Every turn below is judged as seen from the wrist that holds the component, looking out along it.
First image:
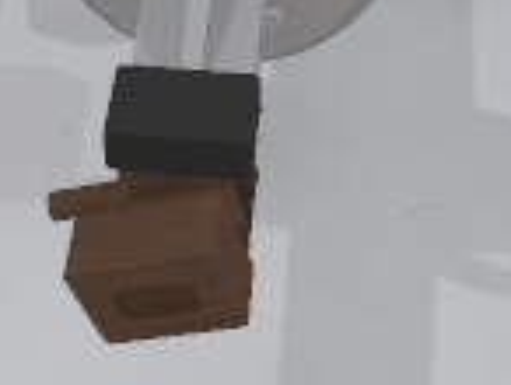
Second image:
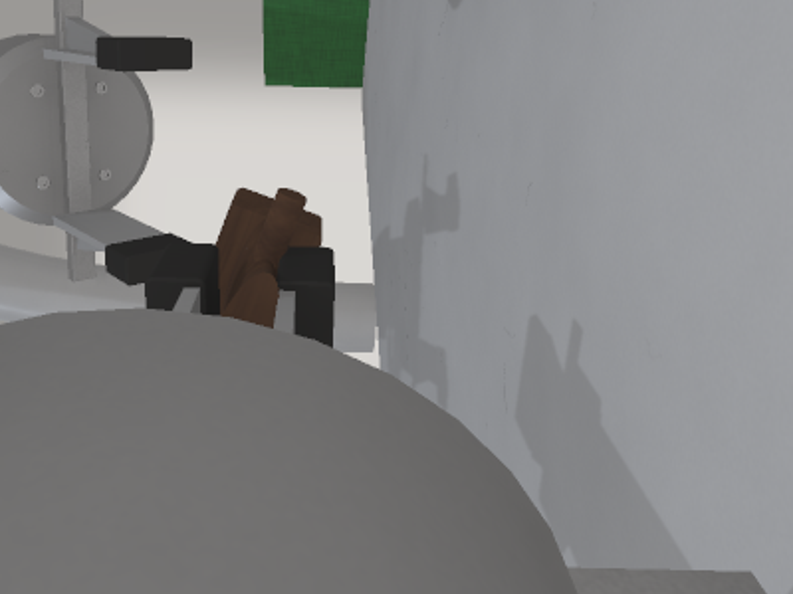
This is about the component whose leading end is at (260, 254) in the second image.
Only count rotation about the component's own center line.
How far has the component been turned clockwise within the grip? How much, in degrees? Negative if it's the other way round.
19
